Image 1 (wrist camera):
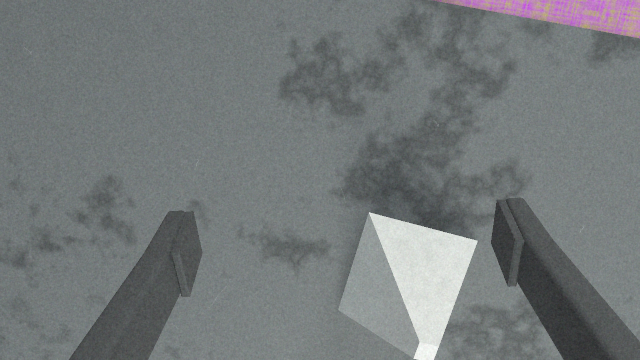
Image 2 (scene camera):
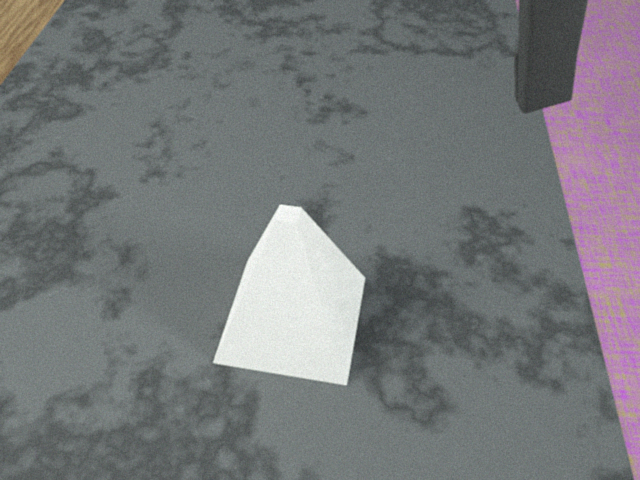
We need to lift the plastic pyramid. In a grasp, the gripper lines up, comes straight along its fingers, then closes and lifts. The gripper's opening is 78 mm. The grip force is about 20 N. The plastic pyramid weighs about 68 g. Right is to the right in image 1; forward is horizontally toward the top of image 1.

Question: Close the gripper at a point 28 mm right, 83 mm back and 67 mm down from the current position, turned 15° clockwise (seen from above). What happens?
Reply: It's held firmly, and lifts cleanly.
